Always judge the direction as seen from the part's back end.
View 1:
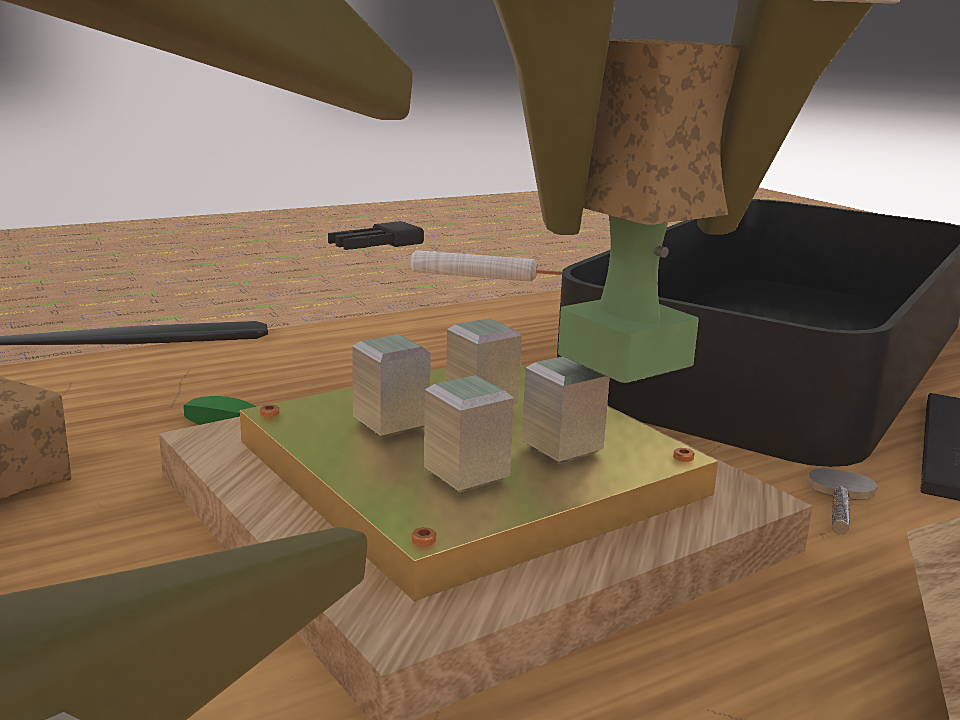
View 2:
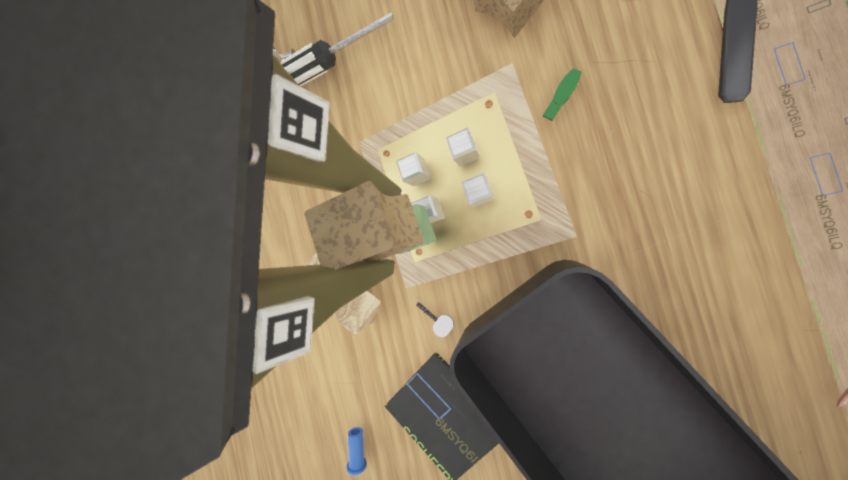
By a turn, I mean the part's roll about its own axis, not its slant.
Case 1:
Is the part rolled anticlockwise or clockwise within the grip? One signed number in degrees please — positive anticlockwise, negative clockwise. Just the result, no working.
26.1
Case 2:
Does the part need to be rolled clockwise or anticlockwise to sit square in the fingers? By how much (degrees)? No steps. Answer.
Clockwise, 26.1 deg
